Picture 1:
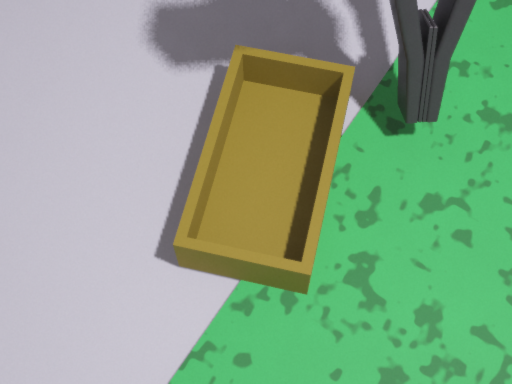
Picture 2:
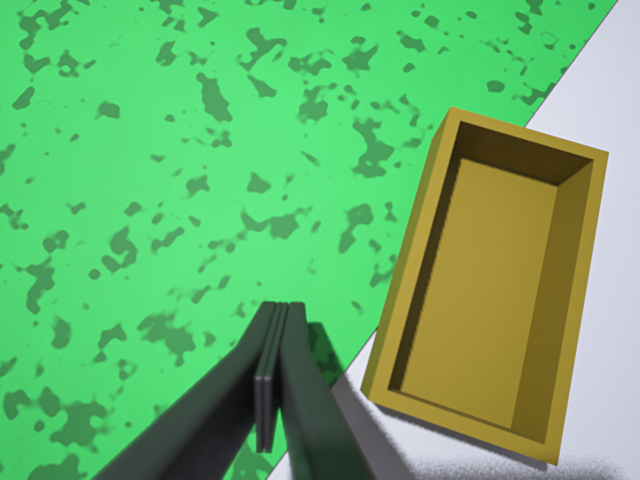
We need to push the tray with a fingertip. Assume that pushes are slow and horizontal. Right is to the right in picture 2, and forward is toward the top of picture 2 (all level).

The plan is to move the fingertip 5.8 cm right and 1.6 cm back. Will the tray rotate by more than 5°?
Yes

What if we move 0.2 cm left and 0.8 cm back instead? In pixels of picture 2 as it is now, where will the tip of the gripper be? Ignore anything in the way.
(275, 357)

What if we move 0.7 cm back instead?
(281, 353)

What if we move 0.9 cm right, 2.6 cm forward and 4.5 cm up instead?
(310, 188)
